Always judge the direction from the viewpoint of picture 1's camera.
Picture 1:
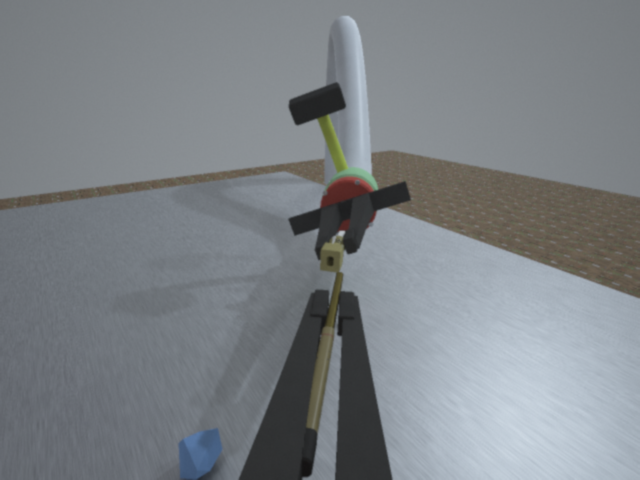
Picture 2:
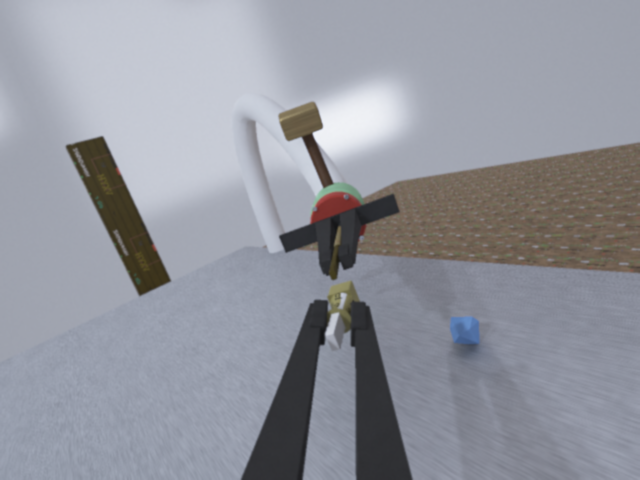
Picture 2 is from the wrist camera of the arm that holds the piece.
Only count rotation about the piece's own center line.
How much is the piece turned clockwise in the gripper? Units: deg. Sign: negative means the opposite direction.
22
